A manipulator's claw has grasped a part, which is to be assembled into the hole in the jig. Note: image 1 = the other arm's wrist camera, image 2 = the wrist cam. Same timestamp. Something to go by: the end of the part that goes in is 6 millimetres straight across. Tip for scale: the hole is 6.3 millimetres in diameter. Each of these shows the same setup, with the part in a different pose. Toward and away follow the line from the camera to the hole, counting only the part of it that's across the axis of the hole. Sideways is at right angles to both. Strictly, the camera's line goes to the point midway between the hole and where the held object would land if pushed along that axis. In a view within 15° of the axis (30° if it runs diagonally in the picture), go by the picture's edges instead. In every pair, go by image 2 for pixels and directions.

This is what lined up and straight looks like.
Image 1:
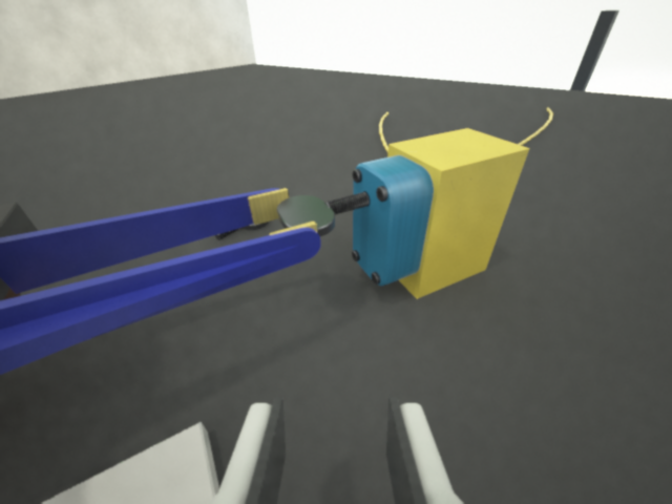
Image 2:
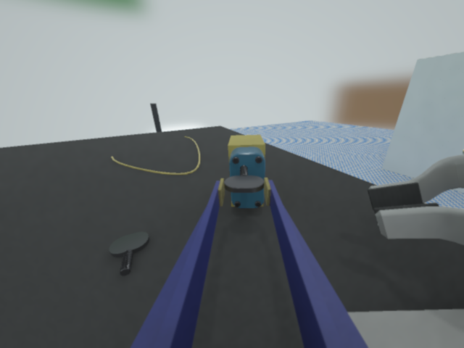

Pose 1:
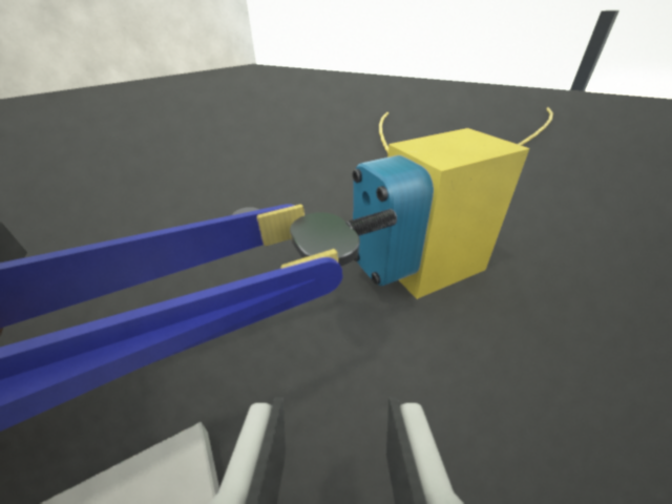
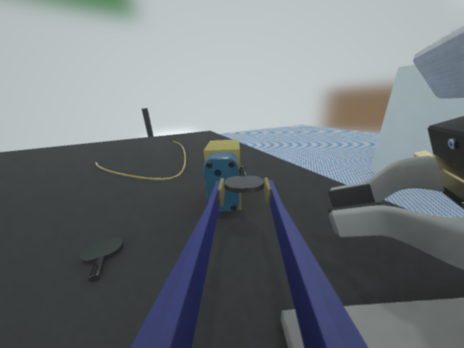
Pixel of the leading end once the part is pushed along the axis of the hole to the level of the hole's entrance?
[242, 168]

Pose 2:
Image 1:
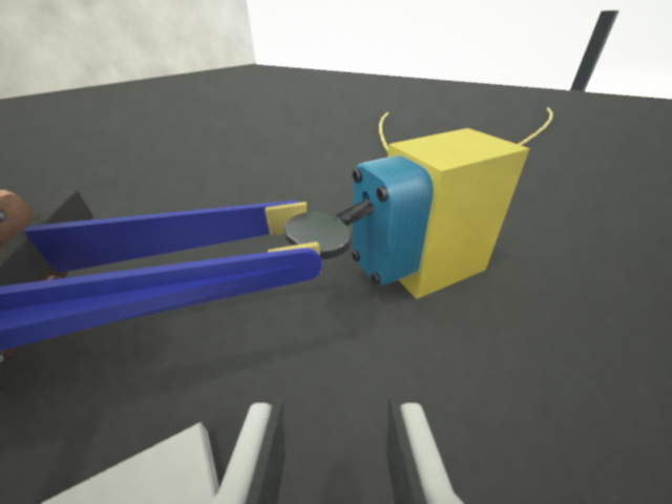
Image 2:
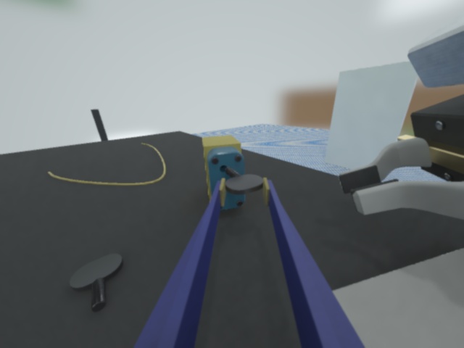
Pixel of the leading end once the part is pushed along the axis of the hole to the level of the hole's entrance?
[228, 170]

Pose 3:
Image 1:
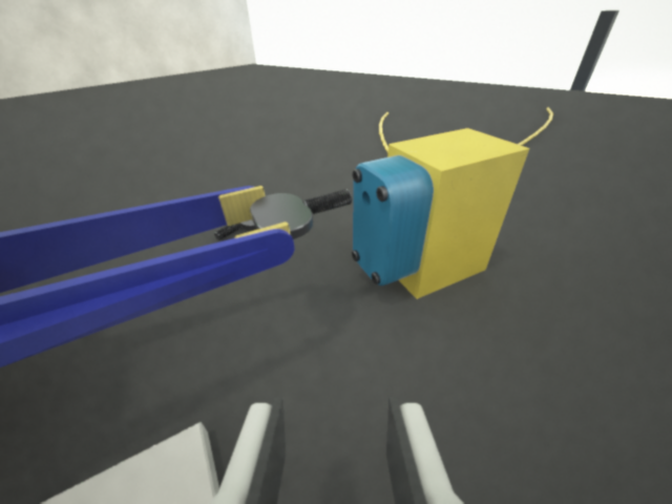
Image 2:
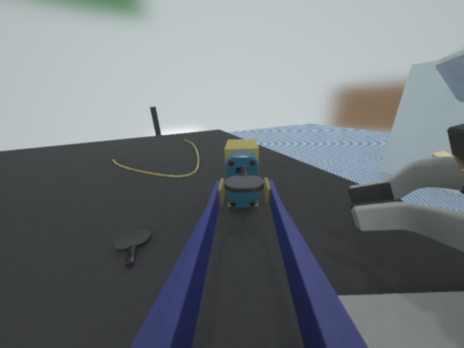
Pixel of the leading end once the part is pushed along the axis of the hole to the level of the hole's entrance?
[243, 164]

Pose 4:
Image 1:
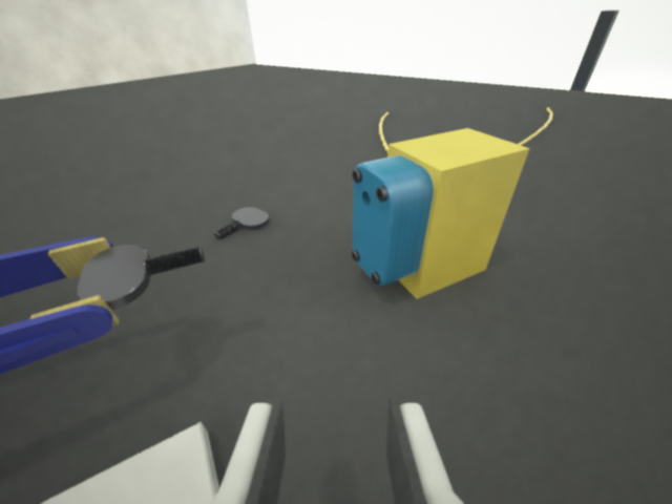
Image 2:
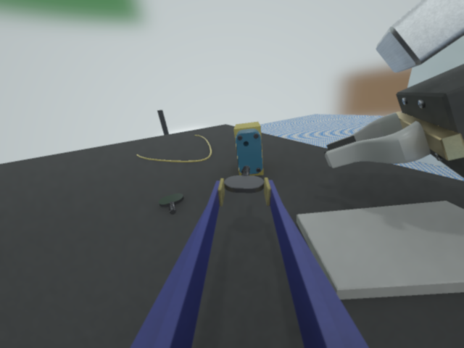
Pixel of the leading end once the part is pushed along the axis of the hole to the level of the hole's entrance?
[246, 147]
